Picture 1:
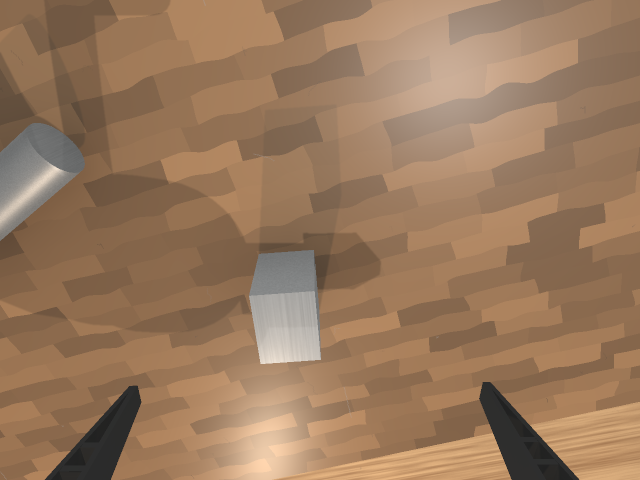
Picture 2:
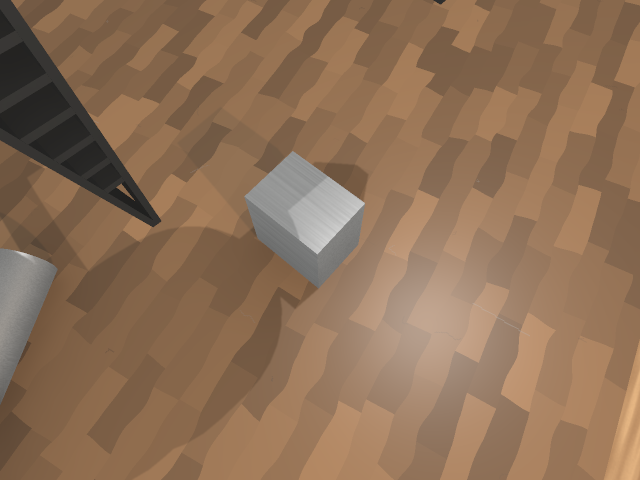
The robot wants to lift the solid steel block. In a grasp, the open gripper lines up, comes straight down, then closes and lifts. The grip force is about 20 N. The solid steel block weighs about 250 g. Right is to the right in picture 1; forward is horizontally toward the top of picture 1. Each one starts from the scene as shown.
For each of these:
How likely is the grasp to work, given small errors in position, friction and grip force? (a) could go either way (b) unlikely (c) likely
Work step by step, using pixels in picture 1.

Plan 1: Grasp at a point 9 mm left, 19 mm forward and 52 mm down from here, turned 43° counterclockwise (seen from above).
Open fingertips: [200, 337] and [391, 174]
Their height above the table: 25 mm
Way in: clear.
The fingers overlap it by 11 mm from their tips.
They meet a corner or a slope.
That's too steep for friction to hold.
Answer: b

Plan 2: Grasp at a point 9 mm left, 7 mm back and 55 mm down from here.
Open fingertips: [165, 312] and [413, 310]
Their height above the table: 22 mm
Way in: clear.
The fingers overlap it by 14 mm from their tips.
Width at the pads: 26 mm
Once gripped, the pads press on it head-on.
Weight: about 250 g
Center of mass: [288, 304], 1 mm horizontally from the middle of where it's gripped
The pads can hold that.
Answer: c

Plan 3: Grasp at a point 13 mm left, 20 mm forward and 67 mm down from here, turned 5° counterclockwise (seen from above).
Open fingertips: [158, 255] and [405, 234]
Their height above the table: 10 mm
Way in: clear.
Between the pads: nothing. They close 5 mm to the side of it.
Answer: b

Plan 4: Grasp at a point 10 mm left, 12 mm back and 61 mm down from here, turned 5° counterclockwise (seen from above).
Open fingertips: [172, 321] and [409, 302]
Their height above the table: 16 mm
Way in: clear.
The fingers overlap it by 20 mm from their tips.
Width at the pads: 25 mm
Once gripped, the pads press on it head-on.
Weight: about 250 g
Center of mass: [288, 304], 6 mm horizontally from the middle of where it's gripped
The pads can hold that.
Answer: c

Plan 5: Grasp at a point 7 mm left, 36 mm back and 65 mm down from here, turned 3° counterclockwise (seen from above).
Open fingertips: [187, 353] and [408, 343]
Their height above the table: 12 mm
Way in: clear.
Between the pads: nothing. They close 9 mm to the side of it.
Answer: b
